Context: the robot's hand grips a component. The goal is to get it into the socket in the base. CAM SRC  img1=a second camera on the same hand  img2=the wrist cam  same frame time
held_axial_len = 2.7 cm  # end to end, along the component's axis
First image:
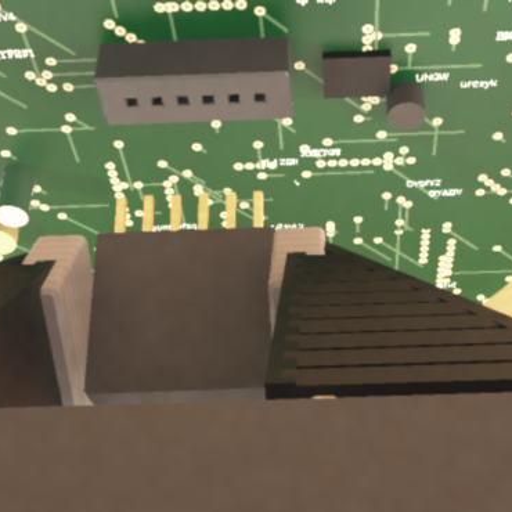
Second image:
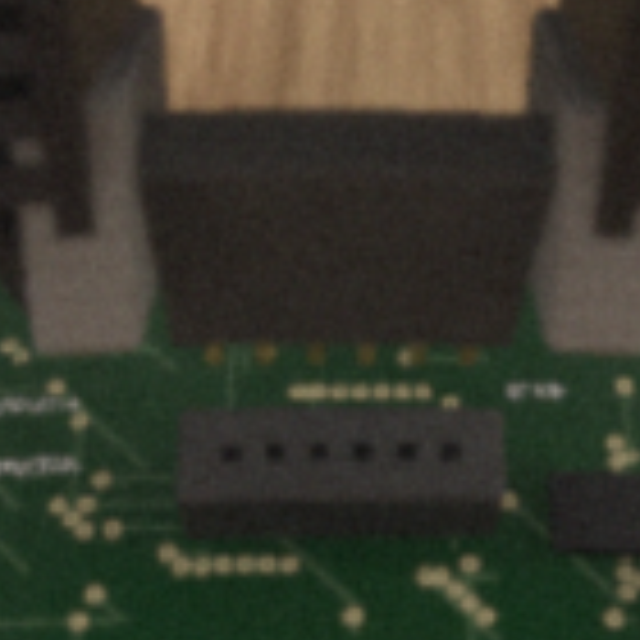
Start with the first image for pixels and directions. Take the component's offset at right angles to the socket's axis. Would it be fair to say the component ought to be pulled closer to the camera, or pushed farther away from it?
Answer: pulled
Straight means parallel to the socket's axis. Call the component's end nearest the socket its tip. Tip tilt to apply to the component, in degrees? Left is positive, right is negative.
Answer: -2°
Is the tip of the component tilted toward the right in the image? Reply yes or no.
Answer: no
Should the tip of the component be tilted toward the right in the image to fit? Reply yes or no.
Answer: yes
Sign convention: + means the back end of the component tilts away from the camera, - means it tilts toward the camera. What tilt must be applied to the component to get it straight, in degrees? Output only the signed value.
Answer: -7
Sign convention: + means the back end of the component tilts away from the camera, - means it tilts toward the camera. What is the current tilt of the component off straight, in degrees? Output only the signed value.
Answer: +7
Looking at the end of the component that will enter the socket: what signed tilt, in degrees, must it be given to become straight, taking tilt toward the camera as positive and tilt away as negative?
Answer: -7°
